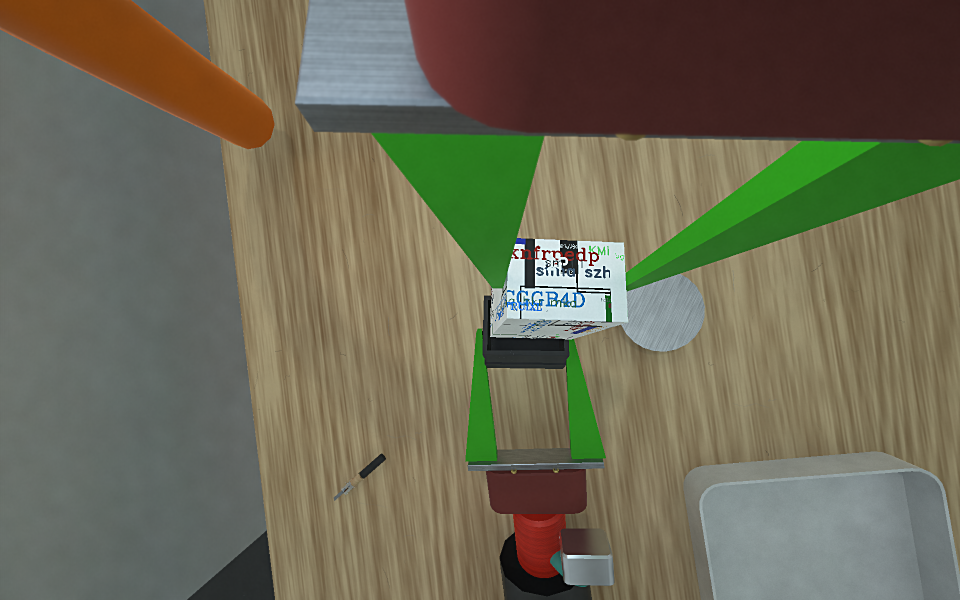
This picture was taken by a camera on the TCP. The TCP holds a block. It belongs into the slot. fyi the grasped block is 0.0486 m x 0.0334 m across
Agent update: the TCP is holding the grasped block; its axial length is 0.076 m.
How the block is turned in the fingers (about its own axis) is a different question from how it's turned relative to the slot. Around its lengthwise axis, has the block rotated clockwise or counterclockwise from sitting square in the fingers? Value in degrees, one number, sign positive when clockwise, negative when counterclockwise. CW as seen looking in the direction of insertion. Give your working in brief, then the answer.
Across its tip, its midline runs from [530, 283] to [530, 338]
Square in the fingers, that would run from [530, 283] to [530, 338]
So it's rolled about 0°
Answer: 0
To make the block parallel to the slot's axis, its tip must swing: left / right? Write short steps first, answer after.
Tip at [530, 310]
50 mm back along its center line: [551, 293]
If it were straight, that would be at [533, 281]
The difference has a component of 17.4 px right
At about 2.14 px/mm, that's 17.4 / 2.14 = 8.1 mm
Its rear end leans asin(8.1 / 50) = 9° that way, so its tip points left
Answer: Right
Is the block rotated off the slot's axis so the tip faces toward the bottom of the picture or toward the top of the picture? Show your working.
Tip at [530, 310]
50 mm back along its center line: [551, 293]
If it were straight, that would be at [533, 281]
The difference has a component of 11.5 px toward the bottom of the picture
At about 1.99 px/mm, that's 11.5 / 1.99 = 5.8 mm
Its rear end leans asin(5.8 / 50) = 7° that way, so its tip points toward the top of the picture
Answer: Up
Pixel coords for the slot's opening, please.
[525, 324]
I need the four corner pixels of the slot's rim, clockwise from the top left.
[488, 299], [562, 299], [564, 350], [487, 350]
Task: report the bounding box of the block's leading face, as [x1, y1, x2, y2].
[490, 282, 571, 339]
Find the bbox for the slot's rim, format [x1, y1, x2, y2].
[487, 299, 564, 350]
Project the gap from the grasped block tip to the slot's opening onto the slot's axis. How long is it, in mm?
Can't tell exactly from nearly end-on: about 11 to 37 mm. A look from the side would settle it.
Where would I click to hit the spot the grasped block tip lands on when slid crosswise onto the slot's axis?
[525, 313]
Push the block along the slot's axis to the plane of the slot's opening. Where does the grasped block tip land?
[529, 322]
